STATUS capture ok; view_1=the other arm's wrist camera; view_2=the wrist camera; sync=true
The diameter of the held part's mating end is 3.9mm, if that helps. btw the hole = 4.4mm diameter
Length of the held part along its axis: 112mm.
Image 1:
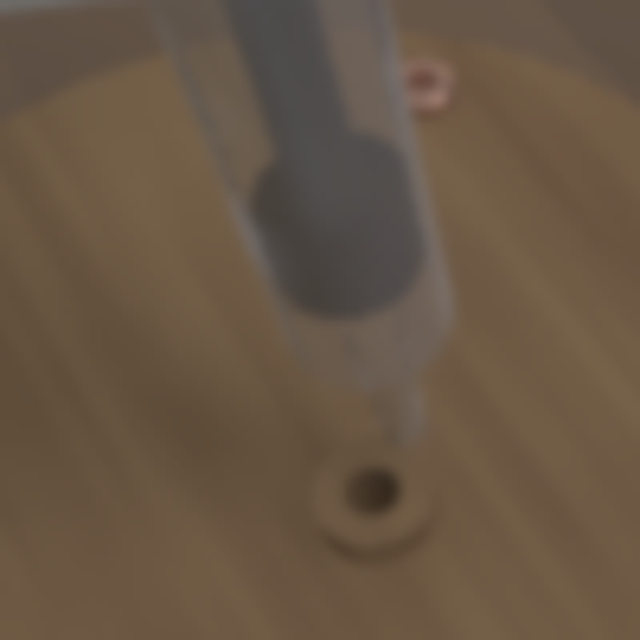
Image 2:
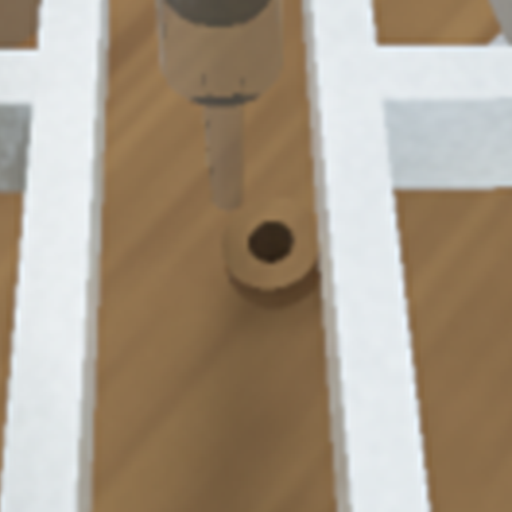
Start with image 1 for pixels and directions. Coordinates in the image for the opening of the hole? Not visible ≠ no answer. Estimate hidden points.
(372, 491)

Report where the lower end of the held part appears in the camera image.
(405, 427)

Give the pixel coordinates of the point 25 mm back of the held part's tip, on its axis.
(355, 274)

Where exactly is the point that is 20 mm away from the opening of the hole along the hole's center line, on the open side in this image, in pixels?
(332, 346)

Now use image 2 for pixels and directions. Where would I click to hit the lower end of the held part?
(227, 196)

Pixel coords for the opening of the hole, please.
(271, 241)

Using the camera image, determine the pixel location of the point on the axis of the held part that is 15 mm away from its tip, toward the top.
(222, 88)

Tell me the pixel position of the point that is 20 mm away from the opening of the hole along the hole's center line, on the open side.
(236, 107)

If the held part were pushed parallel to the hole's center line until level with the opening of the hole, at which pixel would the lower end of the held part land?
(235, 225)

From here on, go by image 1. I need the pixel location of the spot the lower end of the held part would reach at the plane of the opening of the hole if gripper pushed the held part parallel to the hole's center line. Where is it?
(412, 458)

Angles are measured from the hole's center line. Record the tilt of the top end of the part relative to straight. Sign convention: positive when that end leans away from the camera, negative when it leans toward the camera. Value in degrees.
-8°

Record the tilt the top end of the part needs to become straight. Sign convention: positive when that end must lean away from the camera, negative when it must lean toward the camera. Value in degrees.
8°

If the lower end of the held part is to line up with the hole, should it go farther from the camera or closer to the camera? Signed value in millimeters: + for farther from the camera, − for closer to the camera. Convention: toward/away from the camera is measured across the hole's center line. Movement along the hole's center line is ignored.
-2

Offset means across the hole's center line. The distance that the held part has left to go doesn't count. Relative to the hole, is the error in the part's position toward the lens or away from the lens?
Away from the lens

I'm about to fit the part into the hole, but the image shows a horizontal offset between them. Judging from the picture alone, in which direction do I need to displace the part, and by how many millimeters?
Left, 4 mm.

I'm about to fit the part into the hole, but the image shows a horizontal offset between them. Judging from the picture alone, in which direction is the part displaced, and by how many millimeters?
Right, 4 mm.
